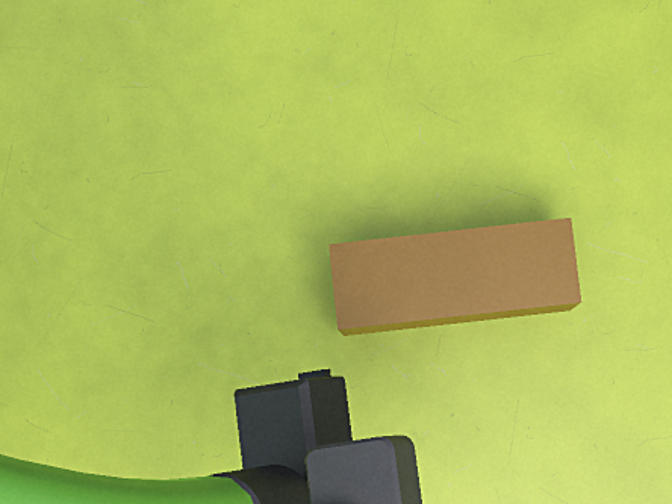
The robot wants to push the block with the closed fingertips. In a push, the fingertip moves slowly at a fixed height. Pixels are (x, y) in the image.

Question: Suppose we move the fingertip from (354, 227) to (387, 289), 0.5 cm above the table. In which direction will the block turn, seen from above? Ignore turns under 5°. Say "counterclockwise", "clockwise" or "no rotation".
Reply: counterclockwise

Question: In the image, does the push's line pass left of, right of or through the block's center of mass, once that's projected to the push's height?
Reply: Left of it

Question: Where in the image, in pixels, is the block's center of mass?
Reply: (453, 278)

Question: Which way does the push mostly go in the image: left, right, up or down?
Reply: down
